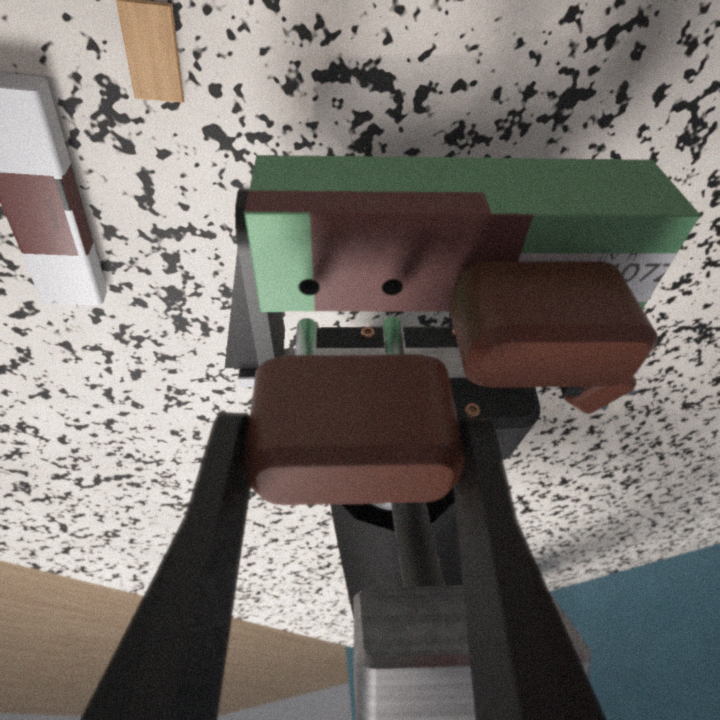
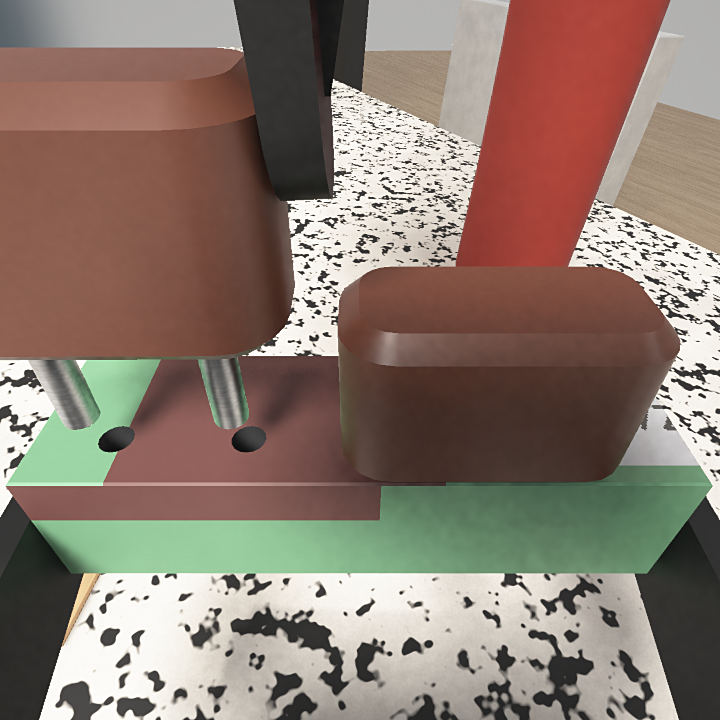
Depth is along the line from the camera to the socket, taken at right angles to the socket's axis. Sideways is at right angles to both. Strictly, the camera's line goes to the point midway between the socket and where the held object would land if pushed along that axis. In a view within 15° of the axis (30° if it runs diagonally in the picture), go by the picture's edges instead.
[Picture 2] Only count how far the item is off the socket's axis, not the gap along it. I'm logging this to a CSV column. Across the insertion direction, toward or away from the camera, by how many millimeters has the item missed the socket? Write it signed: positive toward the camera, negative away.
3.0

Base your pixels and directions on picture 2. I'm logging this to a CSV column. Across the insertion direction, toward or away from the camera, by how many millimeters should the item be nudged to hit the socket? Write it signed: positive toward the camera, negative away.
-3.0

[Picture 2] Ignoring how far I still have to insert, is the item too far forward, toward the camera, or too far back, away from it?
It's too far forward.

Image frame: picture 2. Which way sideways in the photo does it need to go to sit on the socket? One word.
right

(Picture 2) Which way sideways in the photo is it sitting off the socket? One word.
left
